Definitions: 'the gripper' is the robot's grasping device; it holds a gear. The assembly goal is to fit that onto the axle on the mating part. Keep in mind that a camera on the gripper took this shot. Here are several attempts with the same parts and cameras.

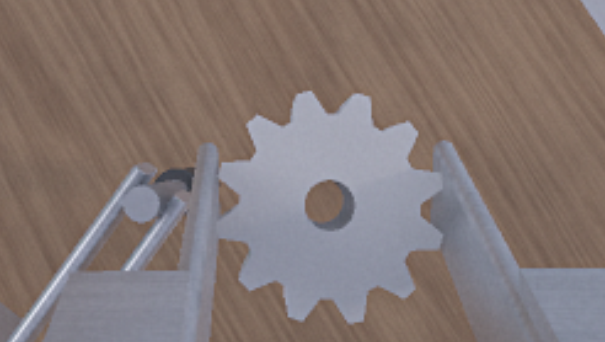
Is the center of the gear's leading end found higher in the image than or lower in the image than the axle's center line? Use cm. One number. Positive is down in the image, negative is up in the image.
-0.12
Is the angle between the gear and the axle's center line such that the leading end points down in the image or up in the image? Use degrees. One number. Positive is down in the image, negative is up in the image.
0
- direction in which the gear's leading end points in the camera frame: [0.01, 0.14, 0.99]
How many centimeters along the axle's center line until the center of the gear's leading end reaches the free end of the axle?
Can't tell exactly when looking along the axis: about 0.00 to 1.50 cm. A side view would settle it.

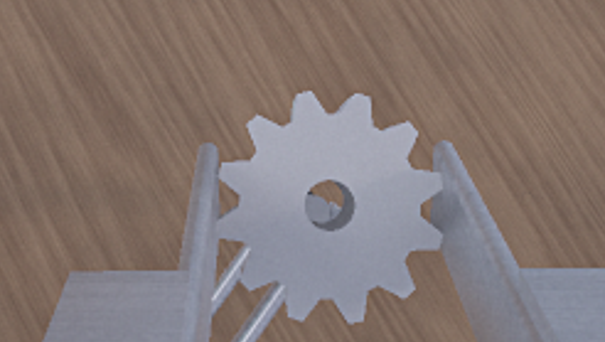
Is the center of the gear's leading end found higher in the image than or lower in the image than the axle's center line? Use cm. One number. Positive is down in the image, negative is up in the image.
-0.25
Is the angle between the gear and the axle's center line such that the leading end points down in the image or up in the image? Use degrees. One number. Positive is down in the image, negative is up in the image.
-2
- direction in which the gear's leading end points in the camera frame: [0.01, 0.14, 0.99]
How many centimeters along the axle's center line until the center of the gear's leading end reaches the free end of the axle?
Can't tell exactly when looking along the axis: about 0.50 to 2.40 cm. A side view would settle it.

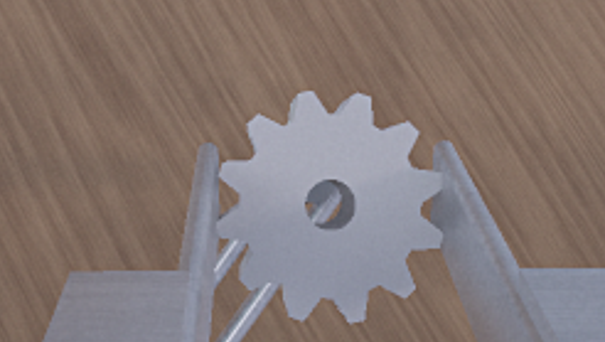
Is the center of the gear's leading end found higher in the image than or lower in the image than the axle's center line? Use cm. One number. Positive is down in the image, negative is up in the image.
+0.24
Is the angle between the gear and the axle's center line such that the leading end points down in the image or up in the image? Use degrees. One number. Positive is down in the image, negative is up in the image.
0
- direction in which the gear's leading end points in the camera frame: [-0.01, 0.15, 0.99]
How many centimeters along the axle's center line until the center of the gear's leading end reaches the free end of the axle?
Can't tell exactly when looking along the axis: about 0.00 to 1.40 cm. A side view would settle it.

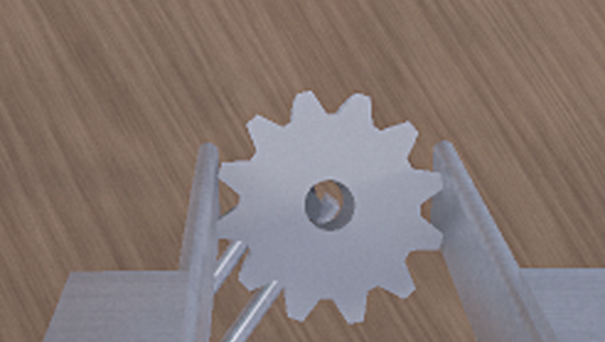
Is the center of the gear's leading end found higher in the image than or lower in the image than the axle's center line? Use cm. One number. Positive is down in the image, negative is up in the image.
-0.18
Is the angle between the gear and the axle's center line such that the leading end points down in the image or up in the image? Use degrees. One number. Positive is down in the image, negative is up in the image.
0
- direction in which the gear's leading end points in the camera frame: [0.01, 0.14, 0.99]
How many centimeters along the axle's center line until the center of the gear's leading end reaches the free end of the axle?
Can't tell exactly when looking along the axis: about 0.00 to 1.10 cm. A side view would settle it.

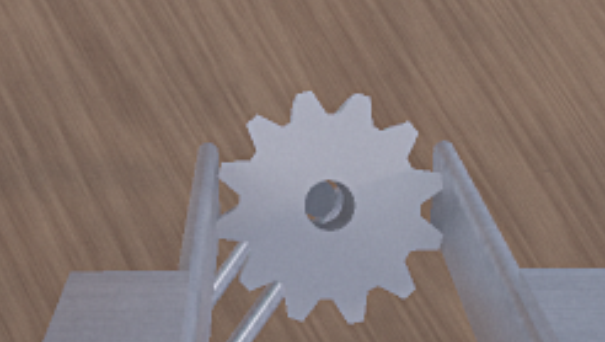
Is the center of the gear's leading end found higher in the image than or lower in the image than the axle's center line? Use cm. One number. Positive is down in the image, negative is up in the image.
0.00
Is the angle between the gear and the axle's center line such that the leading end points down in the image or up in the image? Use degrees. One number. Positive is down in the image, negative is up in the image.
0
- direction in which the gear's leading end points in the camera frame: [0.01, 0.14, 0.99]
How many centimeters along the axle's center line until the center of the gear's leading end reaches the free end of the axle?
Can't tell exactly when looking along the axis: about 0.00 to 1.30 cm. A side view would settle it.

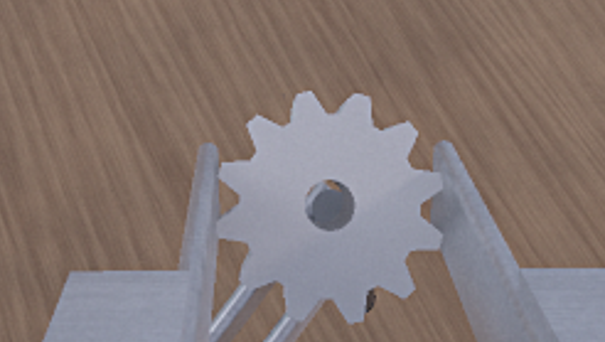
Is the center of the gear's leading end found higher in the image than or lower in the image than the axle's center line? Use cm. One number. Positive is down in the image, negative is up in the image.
-0.02
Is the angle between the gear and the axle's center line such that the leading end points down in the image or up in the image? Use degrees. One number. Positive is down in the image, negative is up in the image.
-13
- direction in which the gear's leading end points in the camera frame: [0.01, 0.14, 0.99]
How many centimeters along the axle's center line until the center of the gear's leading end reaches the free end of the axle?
Can't tell exactly when looking along the axis: about 0.00 to 1.00 cm. A side view would settle it.

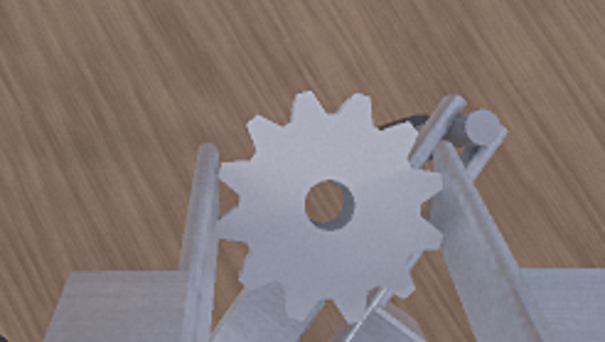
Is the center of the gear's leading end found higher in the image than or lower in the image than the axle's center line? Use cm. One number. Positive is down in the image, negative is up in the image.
+1.31
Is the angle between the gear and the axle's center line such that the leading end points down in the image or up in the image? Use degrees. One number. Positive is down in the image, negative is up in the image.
0
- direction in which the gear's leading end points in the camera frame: [0.01, 0.14, 0.99]
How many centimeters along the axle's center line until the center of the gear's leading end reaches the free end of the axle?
Can't tell exactly when looking along the axis: about 0.00 to 1.90 cm. A side view would settle it.

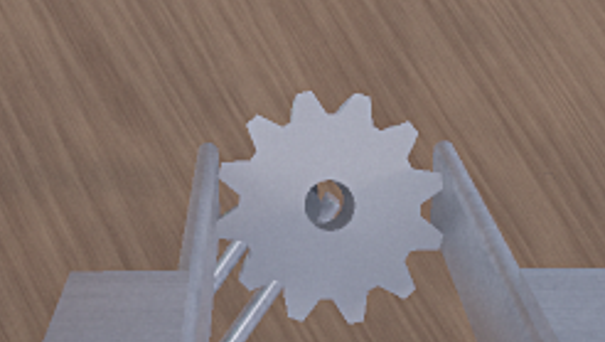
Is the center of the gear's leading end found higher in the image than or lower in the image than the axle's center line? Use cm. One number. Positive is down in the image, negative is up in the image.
-0.15
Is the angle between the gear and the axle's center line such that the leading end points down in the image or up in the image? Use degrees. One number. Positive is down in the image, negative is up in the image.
0
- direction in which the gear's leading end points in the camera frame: [0.01, 0.14, 0.99]
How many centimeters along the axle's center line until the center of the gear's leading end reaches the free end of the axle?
Can't tell exactly when looking along the axis: about 0.00 to 1.10 cm. A side view would settle it.
